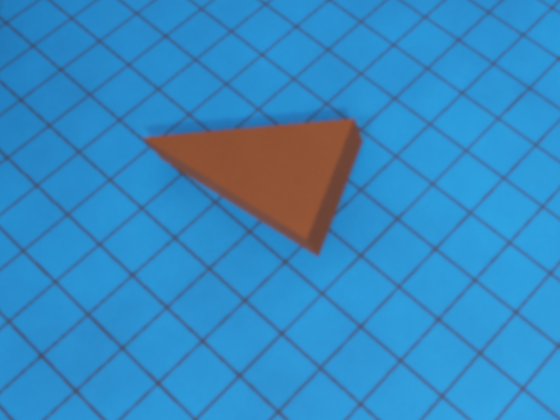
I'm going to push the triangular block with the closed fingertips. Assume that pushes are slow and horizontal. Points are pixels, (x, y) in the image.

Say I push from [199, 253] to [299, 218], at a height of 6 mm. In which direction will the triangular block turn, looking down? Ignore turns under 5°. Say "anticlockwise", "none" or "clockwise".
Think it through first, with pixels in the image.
In the image, it goes mostly right.
The center of mass is at [274, 173]. Projected to the push's height, it's at [276, 177].
The push's line passes below the center of mass.
Pushing right, below the center of mass, turns it counterclockwise.
Answer: anticlockwise
